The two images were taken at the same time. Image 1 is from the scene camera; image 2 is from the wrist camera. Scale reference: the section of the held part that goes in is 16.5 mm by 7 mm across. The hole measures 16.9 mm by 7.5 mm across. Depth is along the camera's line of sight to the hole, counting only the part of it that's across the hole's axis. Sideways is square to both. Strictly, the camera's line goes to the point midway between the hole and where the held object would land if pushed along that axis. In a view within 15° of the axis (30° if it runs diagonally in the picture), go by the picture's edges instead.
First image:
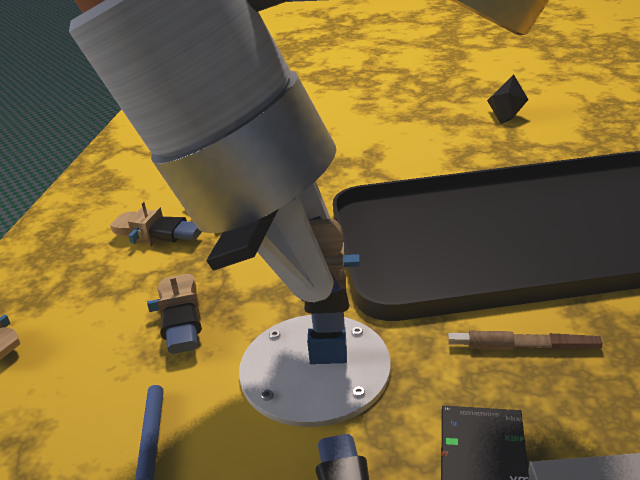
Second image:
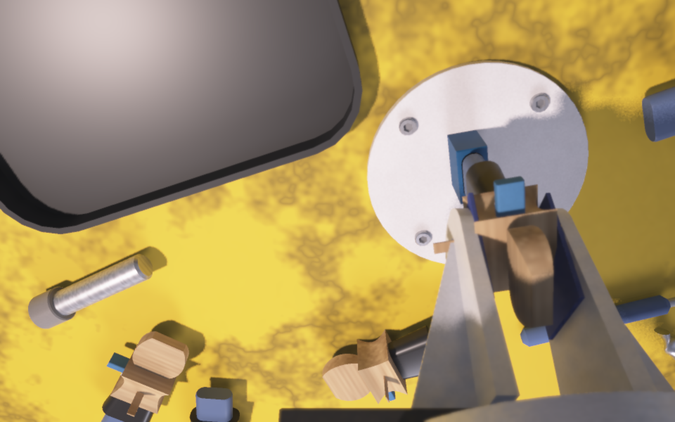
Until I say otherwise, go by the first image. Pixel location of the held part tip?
(328, 328)
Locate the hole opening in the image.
(326, 333)
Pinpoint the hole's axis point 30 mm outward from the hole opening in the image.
(322, 287)
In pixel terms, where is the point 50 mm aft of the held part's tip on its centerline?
(320, 247)
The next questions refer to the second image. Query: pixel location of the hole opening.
(473, 176)
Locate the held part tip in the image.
(474, 176)
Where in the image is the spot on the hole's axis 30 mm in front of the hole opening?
(498, 219)
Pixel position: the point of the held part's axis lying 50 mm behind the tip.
(521, 262)
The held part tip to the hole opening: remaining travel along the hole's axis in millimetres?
3.3 mm
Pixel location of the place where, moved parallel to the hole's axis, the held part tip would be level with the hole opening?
(471, 172)
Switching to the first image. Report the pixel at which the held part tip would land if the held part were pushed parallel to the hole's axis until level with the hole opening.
(329, 332)
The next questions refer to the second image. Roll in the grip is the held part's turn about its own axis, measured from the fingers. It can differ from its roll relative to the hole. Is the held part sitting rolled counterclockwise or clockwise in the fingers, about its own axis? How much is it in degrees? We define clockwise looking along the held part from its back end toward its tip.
Counterclockwise, 11°
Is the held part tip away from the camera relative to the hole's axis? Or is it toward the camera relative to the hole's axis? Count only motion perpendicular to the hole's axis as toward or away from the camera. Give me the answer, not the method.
Toward
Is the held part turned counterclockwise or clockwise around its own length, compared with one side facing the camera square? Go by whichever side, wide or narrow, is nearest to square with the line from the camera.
Clockwise
